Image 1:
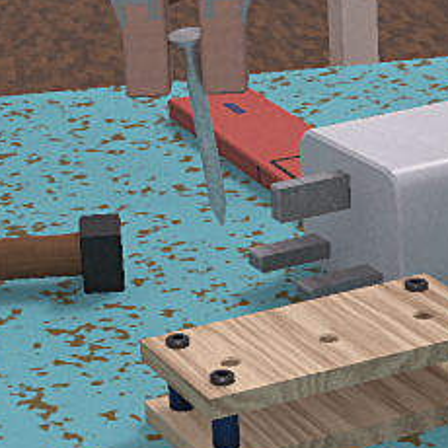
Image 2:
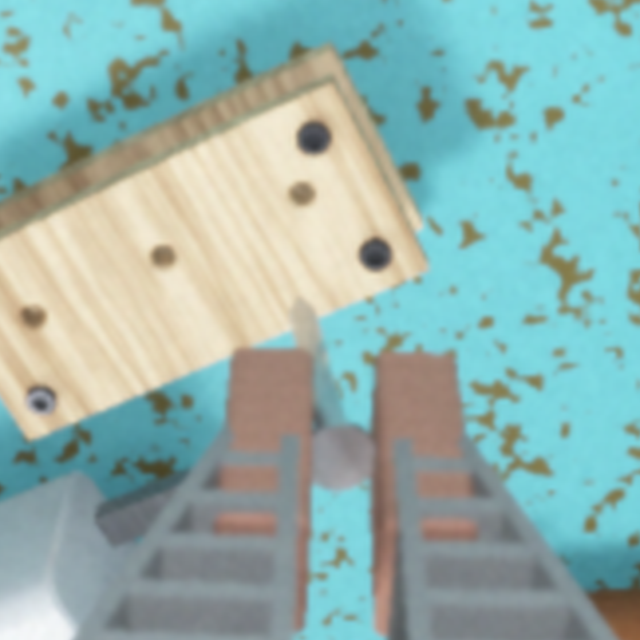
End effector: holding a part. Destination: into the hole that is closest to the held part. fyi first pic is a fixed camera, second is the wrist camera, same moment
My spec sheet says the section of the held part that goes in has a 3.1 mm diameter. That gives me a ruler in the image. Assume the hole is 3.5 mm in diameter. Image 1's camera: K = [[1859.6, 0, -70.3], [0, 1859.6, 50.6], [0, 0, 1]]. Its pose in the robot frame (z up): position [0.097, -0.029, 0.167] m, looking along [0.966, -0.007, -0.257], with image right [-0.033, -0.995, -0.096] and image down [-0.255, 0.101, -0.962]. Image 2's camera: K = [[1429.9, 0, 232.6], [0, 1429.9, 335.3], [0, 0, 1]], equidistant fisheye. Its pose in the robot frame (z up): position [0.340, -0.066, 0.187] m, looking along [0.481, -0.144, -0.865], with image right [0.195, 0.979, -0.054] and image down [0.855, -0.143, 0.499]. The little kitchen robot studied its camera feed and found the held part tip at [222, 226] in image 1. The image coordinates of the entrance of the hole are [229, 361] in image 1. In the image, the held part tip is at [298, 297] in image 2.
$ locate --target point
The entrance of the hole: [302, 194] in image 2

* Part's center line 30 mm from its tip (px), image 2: [328, 417]
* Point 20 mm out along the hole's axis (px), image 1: [223, 261]
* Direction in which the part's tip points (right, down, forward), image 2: [-0.06, -0.41, 0.91]

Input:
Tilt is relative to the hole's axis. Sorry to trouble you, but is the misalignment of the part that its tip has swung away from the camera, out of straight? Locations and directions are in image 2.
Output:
Yes

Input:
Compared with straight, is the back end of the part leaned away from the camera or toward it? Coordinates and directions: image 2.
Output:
Toward the camera
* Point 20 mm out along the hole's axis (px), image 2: [300, 264]
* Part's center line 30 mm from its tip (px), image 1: [194, 76]

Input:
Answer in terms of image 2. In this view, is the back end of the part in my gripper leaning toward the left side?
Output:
No

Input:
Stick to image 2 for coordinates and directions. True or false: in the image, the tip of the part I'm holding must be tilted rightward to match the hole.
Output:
True
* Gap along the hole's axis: 26.6 mm
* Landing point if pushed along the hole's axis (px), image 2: [301, 200]
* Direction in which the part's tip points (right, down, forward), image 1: [0.22, 0.92, 0.33]
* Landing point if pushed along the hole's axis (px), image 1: [230, 359]

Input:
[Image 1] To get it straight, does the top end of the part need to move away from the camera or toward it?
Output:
Away

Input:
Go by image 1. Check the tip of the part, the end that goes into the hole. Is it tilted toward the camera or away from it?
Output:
Away from it

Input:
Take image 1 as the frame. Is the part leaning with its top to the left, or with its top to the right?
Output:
Top to the left
